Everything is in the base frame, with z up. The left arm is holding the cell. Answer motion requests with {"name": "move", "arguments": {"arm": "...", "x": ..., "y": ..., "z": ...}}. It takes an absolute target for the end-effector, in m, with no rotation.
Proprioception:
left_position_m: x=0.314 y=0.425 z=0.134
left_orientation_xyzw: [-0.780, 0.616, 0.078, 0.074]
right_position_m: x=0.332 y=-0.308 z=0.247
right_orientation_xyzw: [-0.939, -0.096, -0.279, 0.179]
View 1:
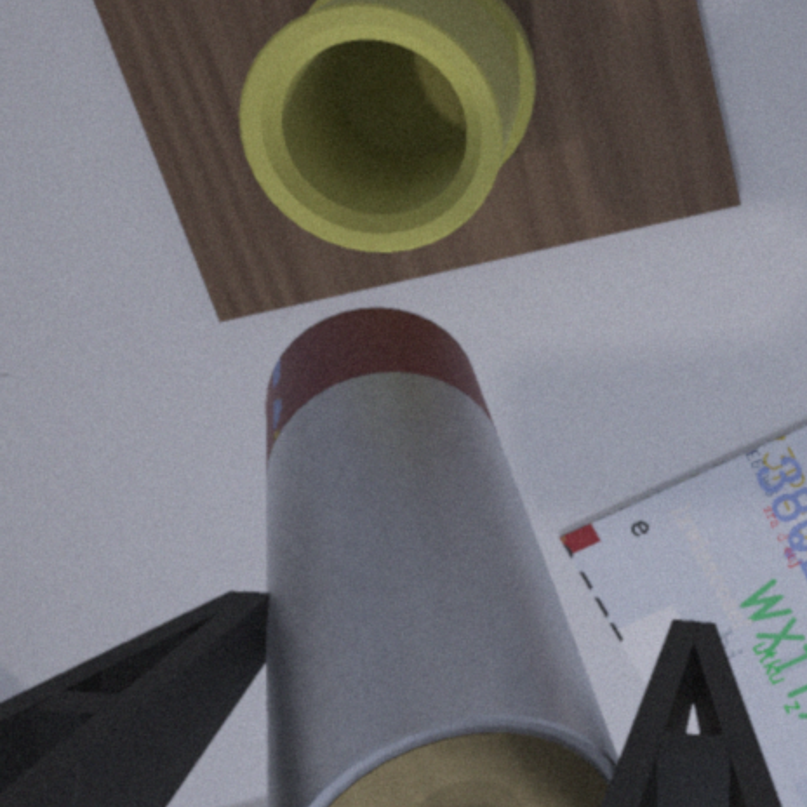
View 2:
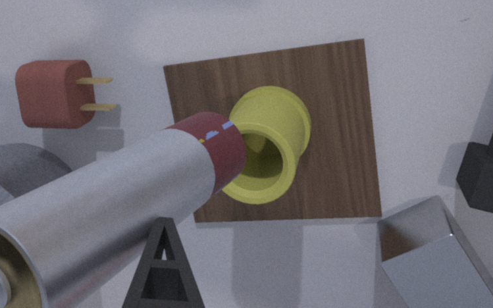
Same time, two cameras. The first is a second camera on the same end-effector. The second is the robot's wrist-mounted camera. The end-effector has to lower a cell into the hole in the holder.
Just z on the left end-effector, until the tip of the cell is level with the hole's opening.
{"name": "move", "arguments": {"arm": "left", "x": 0.314, "y": 0.425, "z": 0.095}}
